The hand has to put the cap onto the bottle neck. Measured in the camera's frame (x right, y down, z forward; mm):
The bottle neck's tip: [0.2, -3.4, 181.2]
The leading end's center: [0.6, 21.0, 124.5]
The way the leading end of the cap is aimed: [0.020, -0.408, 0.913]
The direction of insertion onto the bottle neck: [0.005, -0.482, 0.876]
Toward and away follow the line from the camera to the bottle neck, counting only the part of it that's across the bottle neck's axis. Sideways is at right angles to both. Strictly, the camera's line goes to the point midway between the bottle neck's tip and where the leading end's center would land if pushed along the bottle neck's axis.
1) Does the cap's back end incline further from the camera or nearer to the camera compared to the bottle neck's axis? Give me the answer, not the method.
nearer
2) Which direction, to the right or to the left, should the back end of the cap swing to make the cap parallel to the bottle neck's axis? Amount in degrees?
right, 1°
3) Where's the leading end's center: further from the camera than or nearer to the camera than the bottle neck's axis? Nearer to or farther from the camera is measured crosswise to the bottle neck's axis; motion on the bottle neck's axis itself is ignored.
nearer
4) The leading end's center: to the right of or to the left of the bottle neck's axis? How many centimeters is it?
right, 0.07 cm
